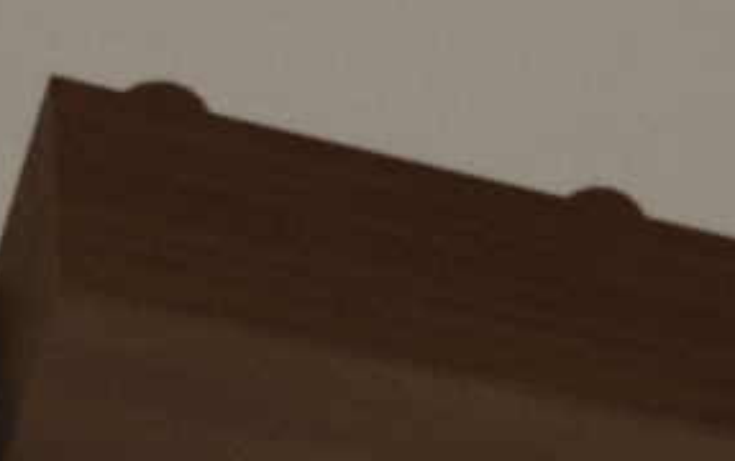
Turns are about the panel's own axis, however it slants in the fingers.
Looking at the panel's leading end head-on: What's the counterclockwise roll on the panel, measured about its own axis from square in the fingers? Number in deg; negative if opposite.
+18
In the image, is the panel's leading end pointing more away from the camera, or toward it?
away
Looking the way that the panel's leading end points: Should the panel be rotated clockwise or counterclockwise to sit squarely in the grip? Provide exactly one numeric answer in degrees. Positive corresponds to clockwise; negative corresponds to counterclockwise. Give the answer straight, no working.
-18
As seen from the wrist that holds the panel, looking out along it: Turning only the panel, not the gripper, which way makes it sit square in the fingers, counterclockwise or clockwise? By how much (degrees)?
18 deg counterclockwise
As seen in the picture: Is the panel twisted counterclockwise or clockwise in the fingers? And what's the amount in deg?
18 deg clockwise
